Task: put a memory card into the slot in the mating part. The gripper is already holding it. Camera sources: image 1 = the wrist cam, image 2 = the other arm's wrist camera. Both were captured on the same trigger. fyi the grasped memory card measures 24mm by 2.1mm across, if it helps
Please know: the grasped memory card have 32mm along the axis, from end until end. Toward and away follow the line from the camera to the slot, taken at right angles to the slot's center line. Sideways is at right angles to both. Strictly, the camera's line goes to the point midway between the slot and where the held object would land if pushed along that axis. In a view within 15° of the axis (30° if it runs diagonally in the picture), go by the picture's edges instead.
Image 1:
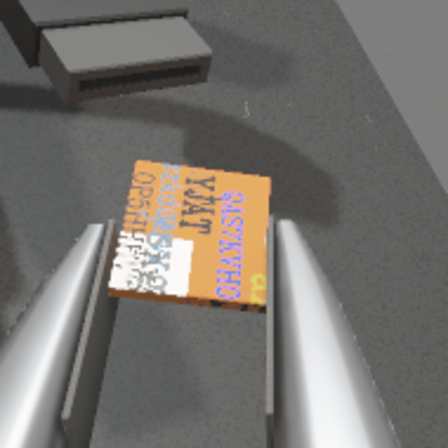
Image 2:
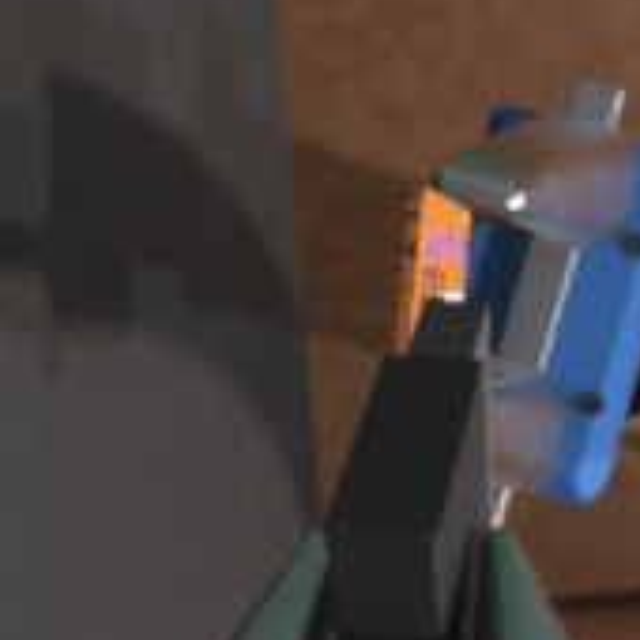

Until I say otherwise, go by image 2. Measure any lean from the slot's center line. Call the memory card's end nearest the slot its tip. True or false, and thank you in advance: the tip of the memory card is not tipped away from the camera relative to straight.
True
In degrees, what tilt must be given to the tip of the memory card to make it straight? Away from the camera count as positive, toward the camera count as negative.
+30°
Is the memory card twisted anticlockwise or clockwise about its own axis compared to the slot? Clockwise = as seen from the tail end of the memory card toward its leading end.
Anticlockwise
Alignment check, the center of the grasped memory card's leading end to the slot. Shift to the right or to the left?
Right
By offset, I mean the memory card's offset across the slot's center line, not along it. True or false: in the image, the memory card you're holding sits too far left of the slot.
True
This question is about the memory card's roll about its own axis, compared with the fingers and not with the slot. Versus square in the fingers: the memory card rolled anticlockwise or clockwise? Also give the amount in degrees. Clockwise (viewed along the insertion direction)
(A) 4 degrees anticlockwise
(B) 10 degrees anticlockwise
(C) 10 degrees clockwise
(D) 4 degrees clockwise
C
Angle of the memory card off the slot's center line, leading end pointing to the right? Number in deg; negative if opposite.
-11
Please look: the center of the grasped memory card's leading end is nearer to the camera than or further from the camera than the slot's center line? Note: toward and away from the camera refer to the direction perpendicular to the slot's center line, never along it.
Nearer
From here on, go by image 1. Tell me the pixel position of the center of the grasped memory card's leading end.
(203,172)
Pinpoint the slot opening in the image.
(142,78)
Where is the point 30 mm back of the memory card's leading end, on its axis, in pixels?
(189,291)
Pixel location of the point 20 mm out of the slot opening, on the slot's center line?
(190,143)
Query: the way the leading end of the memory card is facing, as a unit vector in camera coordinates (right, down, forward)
[-0.03, -0.52, 0.85]
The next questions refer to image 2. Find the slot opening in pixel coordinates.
(461,405)
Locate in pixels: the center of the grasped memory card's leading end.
(407,284)
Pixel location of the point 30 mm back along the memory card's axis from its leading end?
(453,290)
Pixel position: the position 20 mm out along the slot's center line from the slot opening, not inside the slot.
(485,315)
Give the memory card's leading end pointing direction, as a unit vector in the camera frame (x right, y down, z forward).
[-0.12, 0.00, -0.99]
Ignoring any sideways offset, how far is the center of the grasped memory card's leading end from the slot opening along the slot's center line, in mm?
18 mm
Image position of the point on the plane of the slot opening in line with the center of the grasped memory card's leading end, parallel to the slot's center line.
(378,363)
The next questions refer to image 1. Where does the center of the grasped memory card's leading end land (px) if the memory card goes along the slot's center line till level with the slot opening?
(160,114)
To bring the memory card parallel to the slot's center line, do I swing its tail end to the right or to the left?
Right
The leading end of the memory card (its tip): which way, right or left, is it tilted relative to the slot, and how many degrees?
Right, 24°
